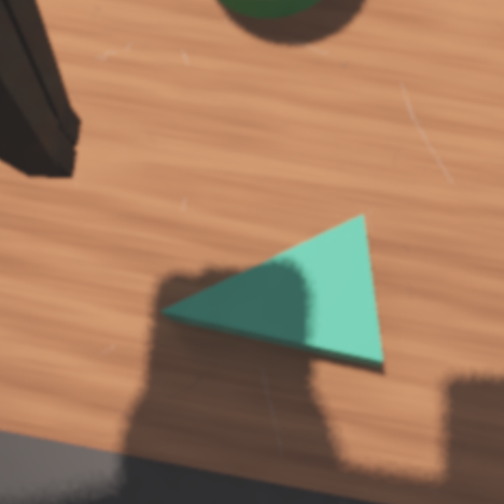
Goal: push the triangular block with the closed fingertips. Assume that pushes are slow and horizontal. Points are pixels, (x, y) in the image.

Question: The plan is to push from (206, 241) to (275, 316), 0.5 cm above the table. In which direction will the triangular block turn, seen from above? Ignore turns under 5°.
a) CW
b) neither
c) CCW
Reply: c
